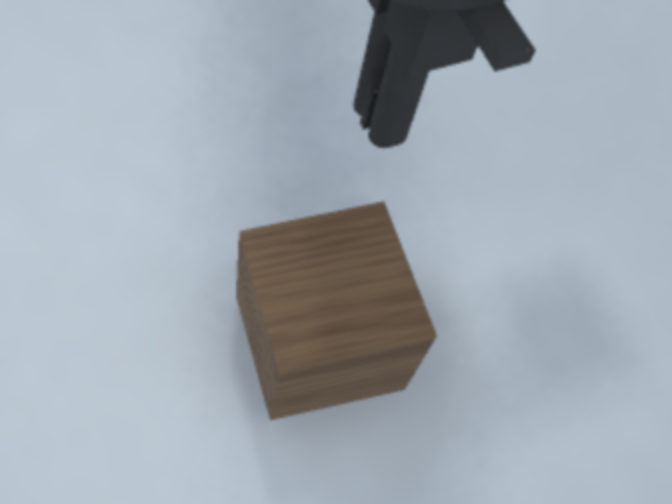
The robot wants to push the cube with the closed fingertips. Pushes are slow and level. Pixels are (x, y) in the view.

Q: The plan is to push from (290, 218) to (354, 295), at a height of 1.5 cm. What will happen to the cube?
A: It slides, and turns clockwise by about 30° (seen from above).
